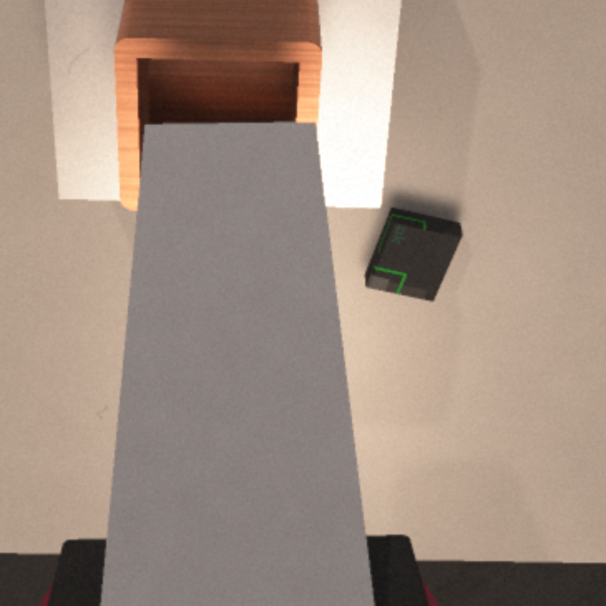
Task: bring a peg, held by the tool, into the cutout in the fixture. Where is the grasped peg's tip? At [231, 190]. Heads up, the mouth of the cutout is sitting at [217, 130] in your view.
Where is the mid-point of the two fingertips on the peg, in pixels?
[236, 571]
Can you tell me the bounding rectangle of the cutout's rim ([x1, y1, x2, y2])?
[136, 58, 299, 197]
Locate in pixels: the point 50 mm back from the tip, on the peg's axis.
[234, 407]
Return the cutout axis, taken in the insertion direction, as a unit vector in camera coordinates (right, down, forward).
[0.03, -0.57, 0.82]
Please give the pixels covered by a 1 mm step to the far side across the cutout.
4.8
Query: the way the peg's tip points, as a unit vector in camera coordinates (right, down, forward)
[0.00, -0.57, 0.82]
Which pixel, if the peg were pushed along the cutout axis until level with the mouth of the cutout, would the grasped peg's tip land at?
[234, 120]
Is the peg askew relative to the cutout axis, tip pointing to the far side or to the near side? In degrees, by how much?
0°
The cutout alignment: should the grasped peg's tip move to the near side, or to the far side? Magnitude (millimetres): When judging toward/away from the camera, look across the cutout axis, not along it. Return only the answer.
far side, 2.2 mm
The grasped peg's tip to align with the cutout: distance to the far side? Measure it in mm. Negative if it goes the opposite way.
+2.2
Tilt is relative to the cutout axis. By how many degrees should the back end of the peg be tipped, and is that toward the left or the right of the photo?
2°, toward the left.
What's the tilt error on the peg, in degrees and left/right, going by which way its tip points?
2° left
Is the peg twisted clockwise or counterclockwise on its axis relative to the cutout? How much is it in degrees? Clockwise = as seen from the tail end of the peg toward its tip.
counterclockwise, 2°
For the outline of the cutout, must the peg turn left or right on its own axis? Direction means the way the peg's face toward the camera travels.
right
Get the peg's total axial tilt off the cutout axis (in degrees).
2°
